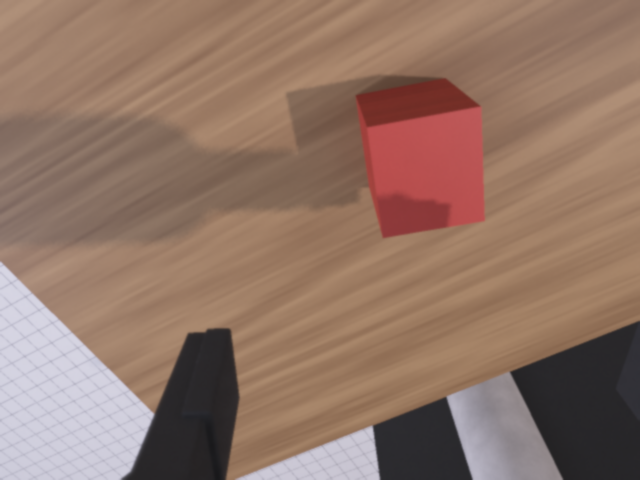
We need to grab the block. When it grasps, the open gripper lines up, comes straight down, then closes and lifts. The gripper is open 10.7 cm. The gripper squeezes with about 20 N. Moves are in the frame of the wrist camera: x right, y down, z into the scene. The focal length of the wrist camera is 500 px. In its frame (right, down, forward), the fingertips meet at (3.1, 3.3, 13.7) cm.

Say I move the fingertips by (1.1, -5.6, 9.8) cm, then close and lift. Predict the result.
It's held firmly, and lifts cleanly.
